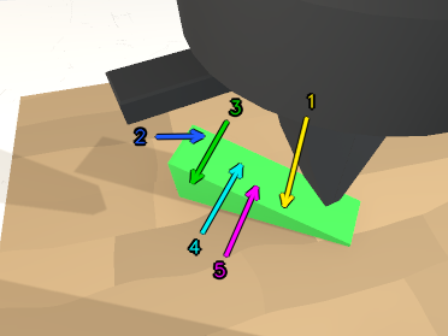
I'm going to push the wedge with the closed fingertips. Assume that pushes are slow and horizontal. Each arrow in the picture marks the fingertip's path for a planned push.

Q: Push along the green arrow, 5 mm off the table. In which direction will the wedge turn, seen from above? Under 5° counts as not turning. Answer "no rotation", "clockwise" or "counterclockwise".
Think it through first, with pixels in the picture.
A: The push goes from [226, 122] to [192, 181].
In the picture, it goes mostly down.
The center of mass is at [246, 183]. Projected to the push's height, it's at [246, 188].
The push's line passes left of the center of mass.
Pushing down, left of the center of mass, turns it counterclockwise.
Answer: counterclockwise
